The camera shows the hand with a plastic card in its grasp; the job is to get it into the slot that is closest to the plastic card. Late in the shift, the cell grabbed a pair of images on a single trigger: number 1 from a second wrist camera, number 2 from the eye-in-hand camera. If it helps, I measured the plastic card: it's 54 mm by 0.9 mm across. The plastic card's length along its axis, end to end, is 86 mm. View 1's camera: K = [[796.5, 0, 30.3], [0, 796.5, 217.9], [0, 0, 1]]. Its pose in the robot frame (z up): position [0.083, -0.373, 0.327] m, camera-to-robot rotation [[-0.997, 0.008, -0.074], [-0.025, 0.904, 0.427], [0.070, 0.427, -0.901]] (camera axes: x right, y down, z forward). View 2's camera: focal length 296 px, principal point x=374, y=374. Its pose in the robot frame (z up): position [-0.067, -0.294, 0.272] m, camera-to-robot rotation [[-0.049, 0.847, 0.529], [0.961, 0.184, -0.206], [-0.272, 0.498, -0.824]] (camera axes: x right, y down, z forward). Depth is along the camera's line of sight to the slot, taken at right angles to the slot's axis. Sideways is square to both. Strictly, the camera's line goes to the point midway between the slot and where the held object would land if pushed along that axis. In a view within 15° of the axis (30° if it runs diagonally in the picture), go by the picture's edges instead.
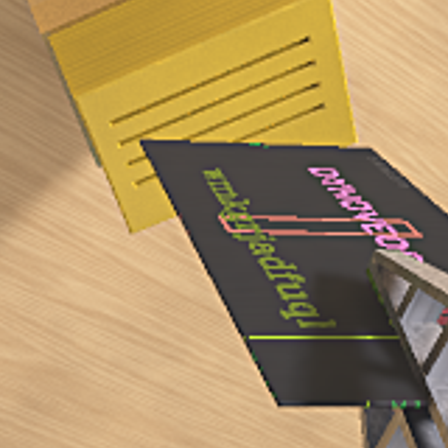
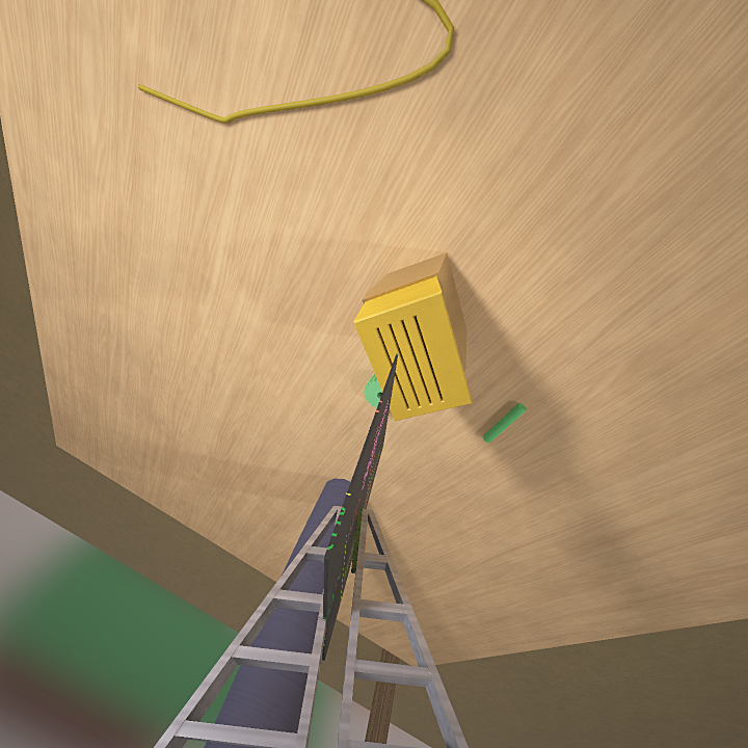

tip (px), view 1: x=256, y=144
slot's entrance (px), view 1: x=208, y=83
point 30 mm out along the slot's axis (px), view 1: x=250, y=137
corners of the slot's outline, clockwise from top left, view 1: x=114, y=121, x=304, y=40, x=305, y=44, x=116, y=124
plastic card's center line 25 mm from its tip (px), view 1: x=299, y=194
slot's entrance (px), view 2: x=394, y=371
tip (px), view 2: x=389, y=403
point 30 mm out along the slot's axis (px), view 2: x=390, y=399
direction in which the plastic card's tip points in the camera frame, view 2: [0.22, -0.49, 0.84]
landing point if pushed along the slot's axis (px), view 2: x=393, y=371
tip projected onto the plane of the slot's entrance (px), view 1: x=209, y=82
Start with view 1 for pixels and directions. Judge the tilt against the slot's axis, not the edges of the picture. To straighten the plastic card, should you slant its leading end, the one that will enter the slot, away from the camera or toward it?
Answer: toward
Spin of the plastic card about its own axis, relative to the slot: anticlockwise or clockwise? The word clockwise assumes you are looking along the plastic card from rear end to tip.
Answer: clockwise
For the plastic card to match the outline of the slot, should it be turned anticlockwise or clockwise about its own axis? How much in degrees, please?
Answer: anticlockwise, 27°
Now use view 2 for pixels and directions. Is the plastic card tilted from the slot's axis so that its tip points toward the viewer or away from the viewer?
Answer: toward
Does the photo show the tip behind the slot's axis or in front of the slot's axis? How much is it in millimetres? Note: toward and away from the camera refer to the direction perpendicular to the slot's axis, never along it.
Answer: in front, 0.1 mm
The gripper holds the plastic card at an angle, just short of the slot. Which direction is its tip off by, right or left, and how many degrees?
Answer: Right, 5 degrees
